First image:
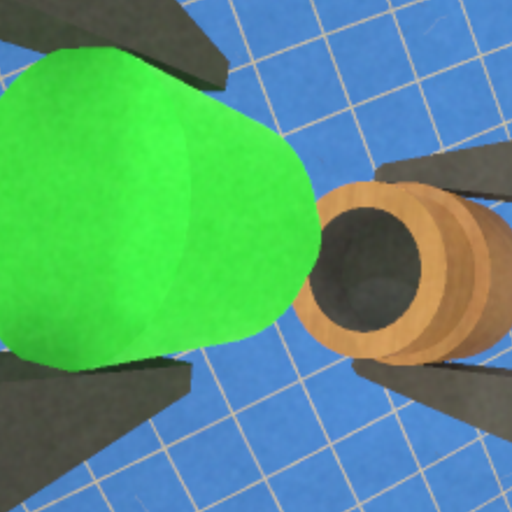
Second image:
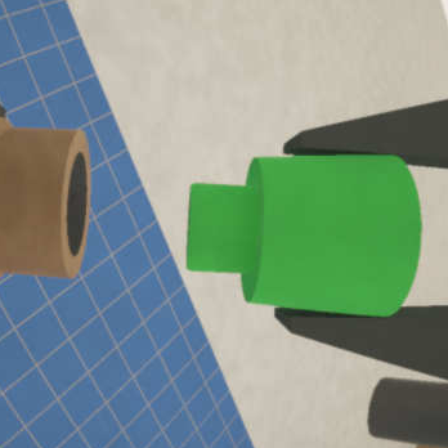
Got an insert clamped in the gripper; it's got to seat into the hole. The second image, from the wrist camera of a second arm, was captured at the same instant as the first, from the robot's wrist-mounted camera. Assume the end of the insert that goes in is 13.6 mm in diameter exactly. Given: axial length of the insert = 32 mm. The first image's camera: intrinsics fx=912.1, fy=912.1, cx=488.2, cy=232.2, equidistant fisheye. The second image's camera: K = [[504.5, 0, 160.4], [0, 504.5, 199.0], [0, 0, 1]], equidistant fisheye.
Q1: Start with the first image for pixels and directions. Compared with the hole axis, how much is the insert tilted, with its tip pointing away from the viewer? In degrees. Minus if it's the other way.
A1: 0
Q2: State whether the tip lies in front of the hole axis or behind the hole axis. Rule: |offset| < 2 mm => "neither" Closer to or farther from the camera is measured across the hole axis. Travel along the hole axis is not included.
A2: Behind
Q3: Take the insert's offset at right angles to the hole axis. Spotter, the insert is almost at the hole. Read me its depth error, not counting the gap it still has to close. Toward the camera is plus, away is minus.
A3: -4 mm
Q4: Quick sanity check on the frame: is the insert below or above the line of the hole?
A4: Above
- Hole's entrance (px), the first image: (363, 269)
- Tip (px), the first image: (269, 236)
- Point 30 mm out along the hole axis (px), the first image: (224, 254)
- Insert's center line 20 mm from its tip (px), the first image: (154, 219)
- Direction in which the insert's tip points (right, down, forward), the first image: [0.31, 0.08, 0.95]
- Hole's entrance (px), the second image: (77, 204)
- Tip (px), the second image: (188, 226)
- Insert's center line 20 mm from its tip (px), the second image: (315, 232)
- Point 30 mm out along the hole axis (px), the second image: (281, 215)
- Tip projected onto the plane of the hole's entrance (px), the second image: (81, 220)
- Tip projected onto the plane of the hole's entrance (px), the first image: (338, 247)
